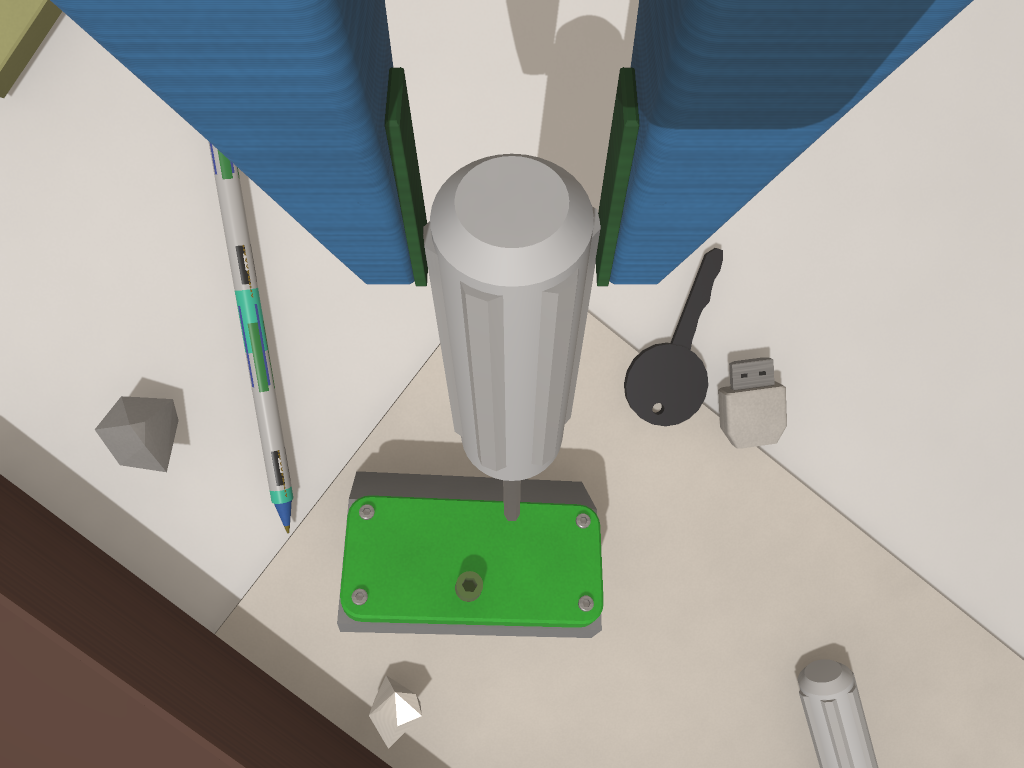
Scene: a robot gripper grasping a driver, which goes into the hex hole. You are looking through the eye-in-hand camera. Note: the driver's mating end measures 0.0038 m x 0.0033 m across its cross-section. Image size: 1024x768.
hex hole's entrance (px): (469, 584)
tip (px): (511, 514)
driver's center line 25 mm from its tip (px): (511, 480)
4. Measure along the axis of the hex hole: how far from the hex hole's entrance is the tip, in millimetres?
Can't tell exactly when looking along the axis: about 16 to 41 mm. A look from the side would settle it.
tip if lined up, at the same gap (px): (482, 550)
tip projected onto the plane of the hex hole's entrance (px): (495, 553)
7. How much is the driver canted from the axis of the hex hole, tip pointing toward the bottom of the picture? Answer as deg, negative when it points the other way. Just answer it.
0
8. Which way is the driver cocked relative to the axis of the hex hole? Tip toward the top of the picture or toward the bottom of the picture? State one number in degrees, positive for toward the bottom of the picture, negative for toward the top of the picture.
0
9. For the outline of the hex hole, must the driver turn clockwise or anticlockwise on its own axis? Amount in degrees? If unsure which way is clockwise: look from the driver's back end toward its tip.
0 degrees
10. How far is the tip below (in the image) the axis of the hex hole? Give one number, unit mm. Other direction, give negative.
-9
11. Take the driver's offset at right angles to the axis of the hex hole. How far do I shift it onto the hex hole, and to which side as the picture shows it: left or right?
7 mm to the left
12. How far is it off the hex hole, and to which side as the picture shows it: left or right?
7 mm to the right
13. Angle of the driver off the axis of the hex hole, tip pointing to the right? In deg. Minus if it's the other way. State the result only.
+7
